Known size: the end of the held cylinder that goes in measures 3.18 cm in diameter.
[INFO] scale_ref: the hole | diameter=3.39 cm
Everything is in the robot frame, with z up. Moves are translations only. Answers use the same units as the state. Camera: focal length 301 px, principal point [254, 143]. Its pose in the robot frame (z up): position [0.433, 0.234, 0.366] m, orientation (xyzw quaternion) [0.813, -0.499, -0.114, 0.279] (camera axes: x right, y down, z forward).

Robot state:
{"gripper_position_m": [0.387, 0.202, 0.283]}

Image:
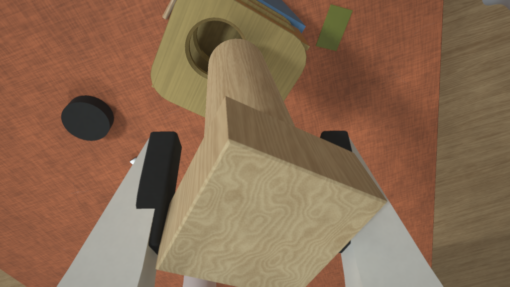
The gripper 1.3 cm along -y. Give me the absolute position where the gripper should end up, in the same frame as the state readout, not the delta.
[0.387, 0.189, 0.283]
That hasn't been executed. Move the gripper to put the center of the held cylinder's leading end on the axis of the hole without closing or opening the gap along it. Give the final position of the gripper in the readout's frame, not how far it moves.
[0.385, 0.215, 0.282]
